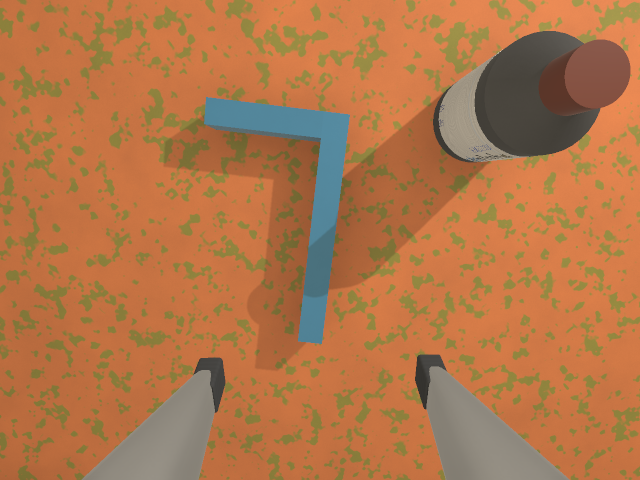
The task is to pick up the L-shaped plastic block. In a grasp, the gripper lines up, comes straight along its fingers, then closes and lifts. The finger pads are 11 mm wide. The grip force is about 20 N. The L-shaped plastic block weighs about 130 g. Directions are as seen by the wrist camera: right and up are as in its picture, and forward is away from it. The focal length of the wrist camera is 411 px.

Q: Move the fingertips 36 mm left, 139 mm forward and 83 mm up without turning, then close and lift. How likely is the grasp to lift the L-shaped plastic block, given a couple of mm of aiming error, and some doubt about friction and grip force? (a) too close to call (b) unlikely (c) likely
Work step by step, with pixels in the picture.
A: Open fingertips: (218, 198) and (322, 197)
Their height above the table: 15 mm
Way in: a finger hits the L-shaped plastic block at (325, 214).
Answer: b
